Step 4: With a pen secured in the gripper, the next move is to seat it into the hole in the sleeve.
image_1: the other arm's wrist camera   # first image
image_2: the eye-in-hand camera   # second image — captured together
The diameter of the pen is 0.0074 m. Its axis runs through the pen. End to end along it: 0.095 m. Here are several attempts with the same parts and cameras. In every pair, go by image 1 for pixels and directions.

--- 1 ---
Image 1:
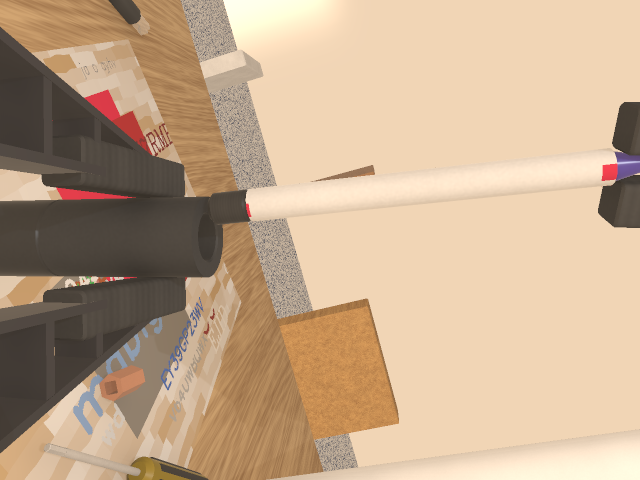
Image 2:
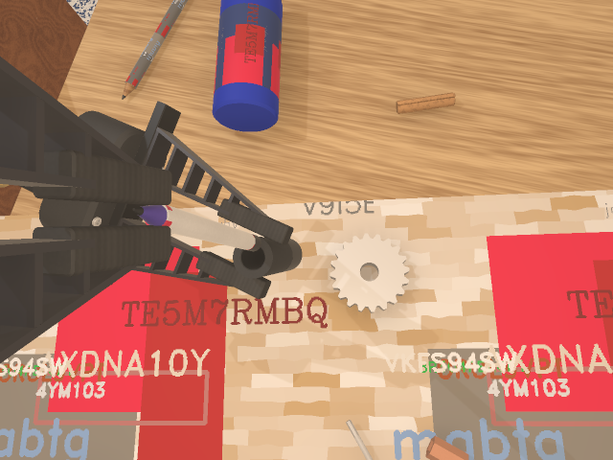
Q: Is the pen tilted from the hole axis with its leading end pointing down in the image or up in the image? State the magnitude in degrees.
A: Down, 5 degrees
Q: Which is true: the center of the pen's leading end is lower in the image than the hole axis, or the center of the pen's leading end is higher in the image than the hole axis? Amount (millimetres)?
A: Higher, 6.4 mm
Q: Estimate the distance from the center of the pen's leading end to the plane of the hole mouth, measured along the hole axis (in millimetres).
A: 1.6 mm

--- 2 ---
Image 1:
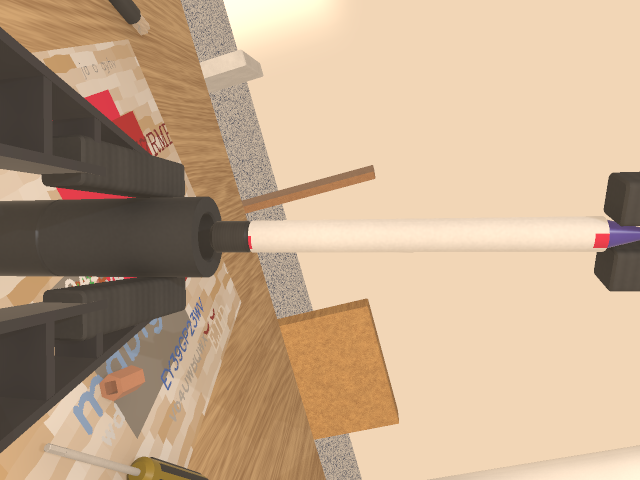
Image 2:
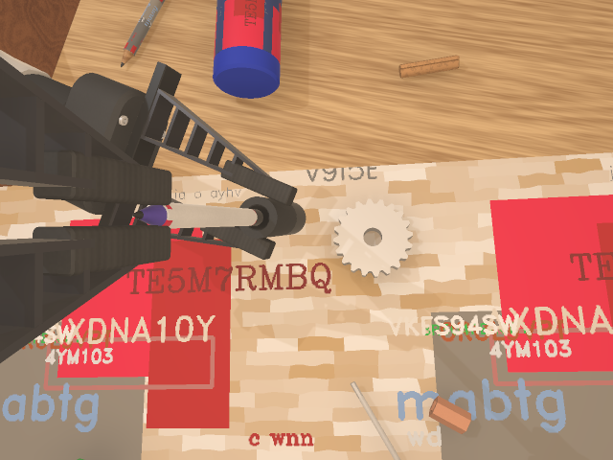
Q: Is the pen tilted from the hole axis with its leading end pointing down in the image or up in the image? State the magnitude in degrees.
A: 0 degrees
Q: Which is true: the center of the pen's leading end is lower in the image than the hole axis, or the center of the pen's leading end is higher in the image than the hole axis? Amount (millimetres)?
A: 0.0 mm
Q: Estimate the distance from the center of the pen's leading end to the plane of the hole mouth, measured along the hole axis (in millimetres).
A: 1.3 mm

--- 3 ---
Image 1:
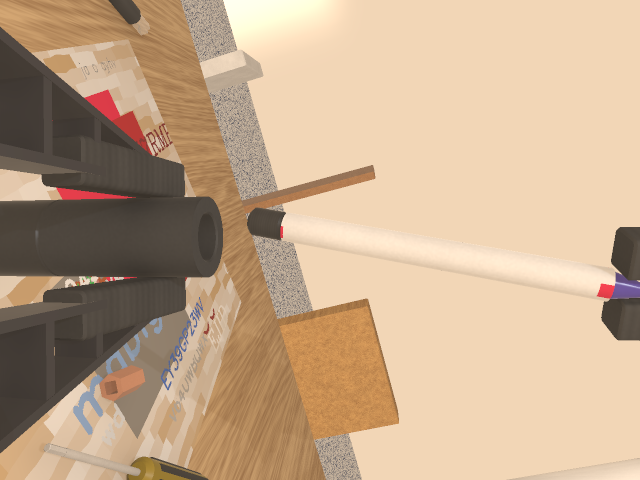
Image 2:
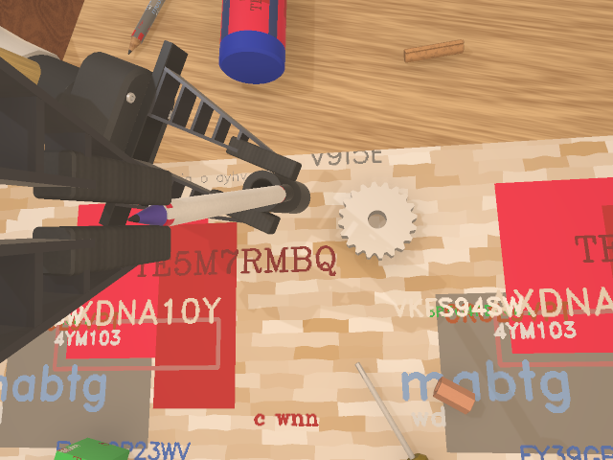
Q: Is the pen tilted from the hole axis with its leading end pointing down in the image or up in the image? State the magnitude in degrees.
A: Up, 10 degrees
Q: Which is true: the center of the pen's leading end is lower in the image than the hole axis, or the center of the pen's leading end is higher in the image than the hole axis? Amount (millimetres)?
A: Higher, 3.9 mm
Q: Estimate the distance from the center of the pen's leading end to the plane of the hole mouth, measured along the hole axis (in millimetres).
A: 6.4 mm

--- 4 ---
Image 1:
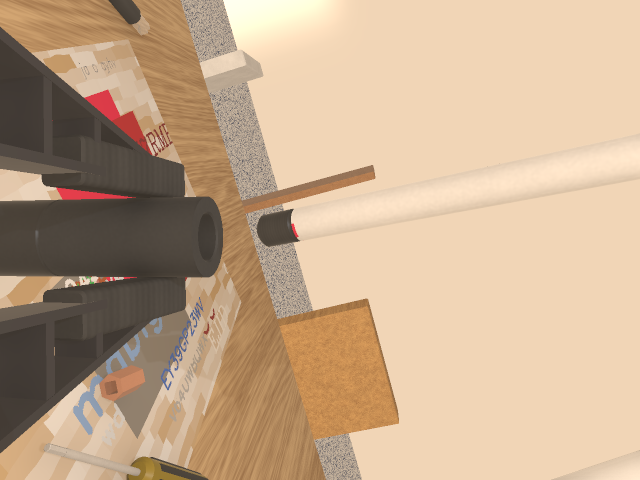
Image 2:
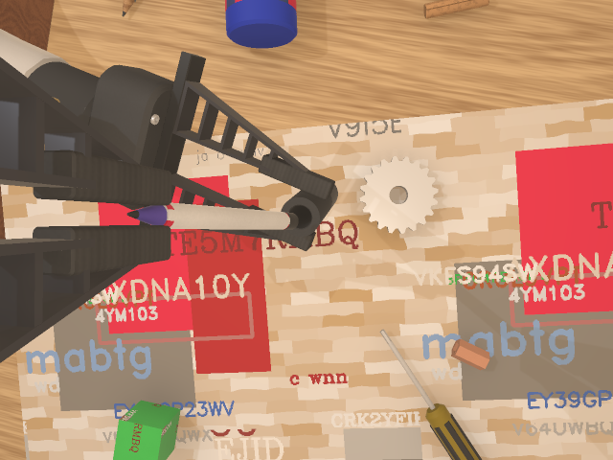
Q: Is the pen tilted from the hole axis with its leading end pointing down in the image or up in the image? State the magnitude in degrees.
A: Down, 9 degrees
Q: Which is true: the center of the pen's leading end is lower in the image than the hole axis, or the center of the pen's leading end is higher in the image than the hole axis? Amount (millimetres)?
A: Higher, 1.1 mm
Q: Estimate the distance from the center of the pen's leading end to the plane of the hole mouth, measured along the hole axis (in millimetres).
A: 13.6 mm

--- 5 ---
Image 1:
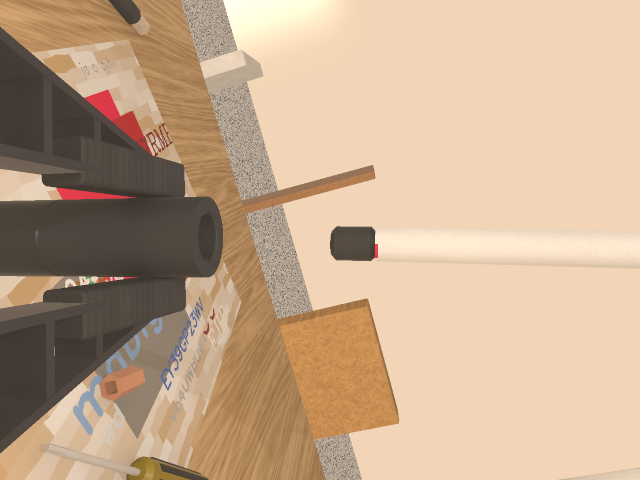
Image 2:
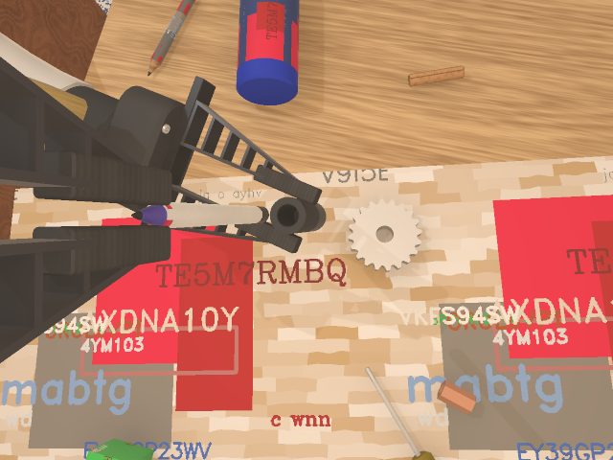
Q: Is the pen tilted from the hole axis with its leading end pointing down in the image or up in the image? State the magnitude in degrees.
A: Up, 2 degrees
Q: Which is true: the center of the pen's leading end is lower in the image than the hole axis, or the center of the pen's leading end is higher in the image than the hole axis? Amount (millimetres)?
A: Lower, 1.6 mm
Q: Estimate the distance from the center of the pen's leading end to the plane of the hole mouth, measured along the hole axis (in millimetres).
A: 29.9 mm

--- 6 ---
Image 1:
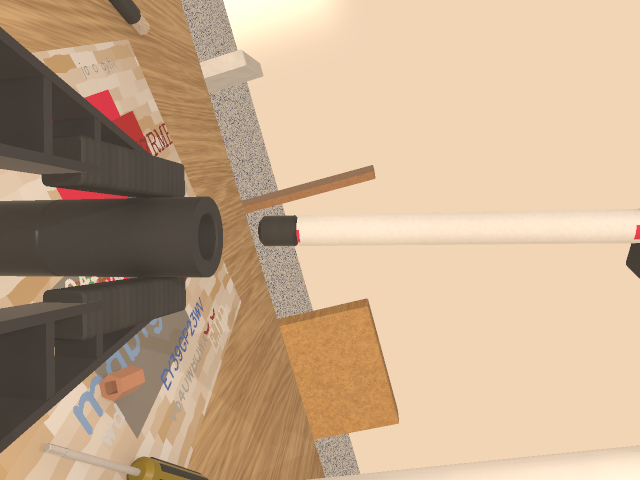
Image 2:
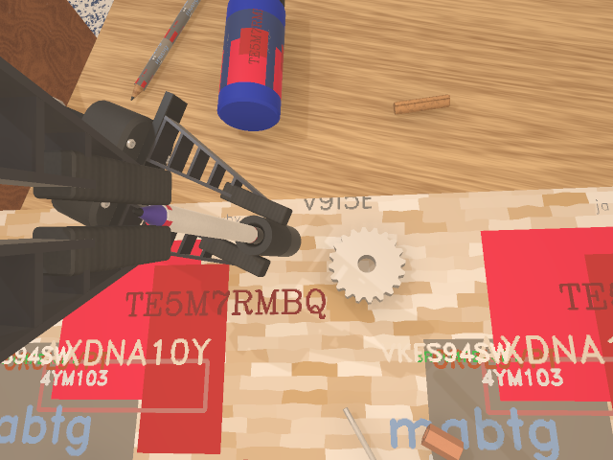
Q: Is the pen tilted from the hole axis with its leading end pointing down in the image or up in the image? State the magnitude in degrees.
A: 0 degrees
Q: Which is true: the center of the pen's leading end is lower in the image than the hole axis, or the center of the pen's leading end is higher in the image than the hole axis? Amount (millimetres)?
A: Higher, 1.3 mm
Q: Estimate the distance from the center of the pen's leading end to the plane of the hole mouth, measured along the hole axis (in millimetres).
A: 11.2 mm
